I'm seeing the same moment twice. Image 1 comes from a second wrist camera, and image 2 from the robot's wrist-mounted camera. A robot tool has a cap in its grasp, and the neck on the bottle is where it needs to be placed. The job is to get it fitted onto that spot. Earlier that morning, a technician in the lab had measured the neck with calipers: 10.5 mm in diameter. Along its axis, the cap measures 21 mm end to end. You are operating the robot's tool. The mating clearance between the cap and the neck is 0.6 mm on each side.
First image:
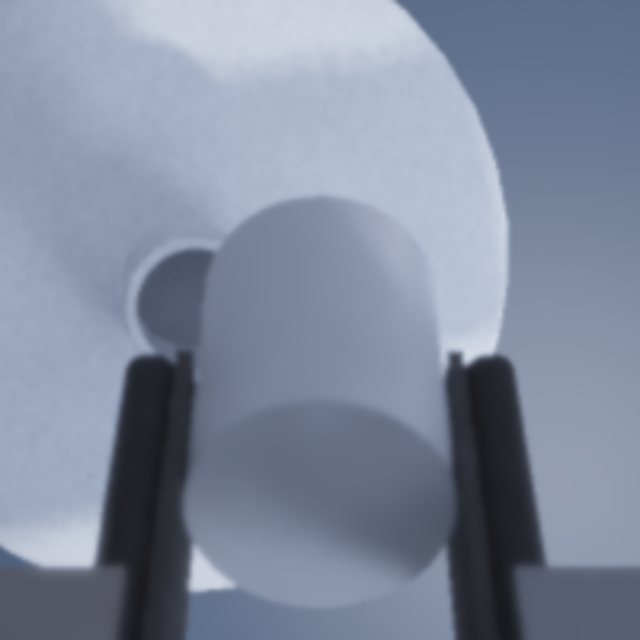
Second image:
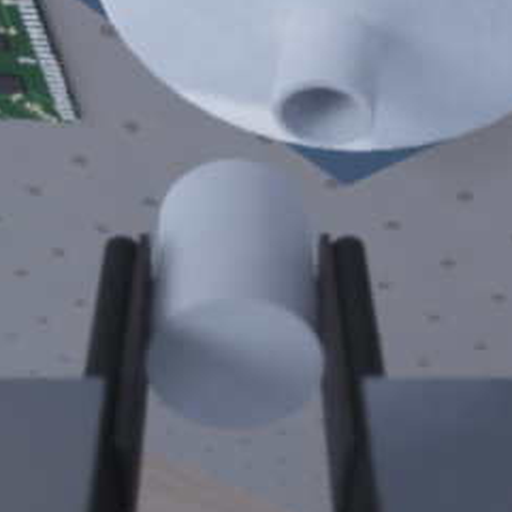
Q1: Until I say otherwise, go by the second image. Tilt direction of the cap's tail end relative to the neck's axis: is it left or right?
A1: right
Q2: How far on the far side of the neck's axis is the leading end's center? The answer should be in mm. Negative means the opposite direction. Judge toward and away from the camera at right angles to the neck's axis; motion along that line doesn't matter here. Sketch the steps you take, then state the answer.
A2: Leading end at (234, 222), neck at (322, 115)
Gap along the axis ≈ 12.2 mm
Pushed straight on, it lands at (252, 123)
Its miss has a component of 18.9 px away from the camera
Scale that way ≈ 6.13 px/mm
Offset = 18.9 / 6.13 = 3.1 mm
Answer: 3.1
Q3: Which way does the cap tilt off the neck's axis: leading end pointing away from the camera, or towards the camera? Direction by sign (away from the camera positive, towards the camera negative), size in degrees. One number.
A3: 24
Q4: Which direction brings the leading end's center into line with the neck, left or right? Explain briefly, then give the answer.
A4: Leading end at (234, 222), neck at (322, 115)
Gap along the axis ≈ 12.2 mm
Pushed straight on, it lands at (252, 123)
Its miss has a component of 67.7 px left
Scale that way ≈ 9.8 px/mm
Offset = 67.7 / 9.8 = 6.9 mm
Answer: right
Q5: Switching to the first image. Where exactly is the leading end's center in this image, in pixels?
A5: (320, 295)
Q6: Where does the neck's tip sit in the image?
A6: (196, 308)
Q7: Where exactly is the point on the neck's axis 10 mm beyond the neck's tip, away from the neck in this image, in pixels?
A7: (208, 333)
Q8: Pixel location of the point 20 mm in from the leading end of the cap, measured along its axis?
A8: (320, 495)
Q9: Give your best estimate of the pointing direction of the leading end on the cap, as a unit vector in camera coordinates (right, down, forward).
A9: [0.00, -0.65, 0.76]
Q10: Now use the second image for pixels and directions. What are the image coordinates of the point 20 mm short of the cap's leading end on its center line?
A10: (234, 358)
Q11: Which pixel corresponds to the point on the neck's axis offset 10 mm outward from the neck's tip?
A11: (310, 198)
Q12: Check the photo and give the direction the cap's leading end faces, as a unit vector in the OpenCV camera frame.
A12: [0.00, -0.65, 0.76]
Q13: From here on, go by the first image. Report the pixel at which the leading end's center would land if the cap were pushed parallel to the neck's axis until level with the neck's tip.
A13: (294, 268)
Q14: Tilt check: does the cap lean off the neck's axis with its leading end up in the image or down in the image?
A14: up
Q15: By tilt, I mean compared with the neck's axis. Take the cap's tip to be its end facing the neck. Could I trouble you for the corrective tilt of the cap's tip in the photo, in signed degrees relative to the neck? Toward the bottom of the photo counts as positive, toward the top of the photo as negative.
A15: +24°
